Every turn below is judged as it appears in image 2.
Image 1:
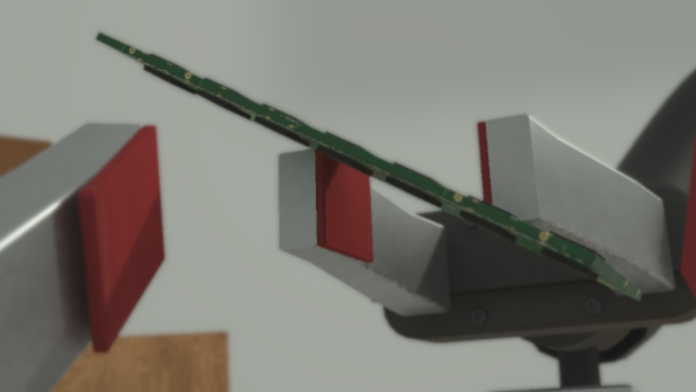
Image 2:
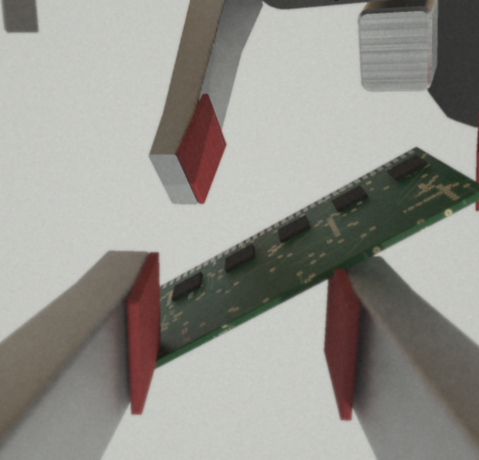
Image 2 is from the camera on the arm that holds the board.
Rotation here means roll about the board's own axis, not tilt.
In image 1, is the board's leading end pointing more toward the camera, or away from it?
toward
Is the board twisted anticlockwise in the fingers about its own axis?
yes
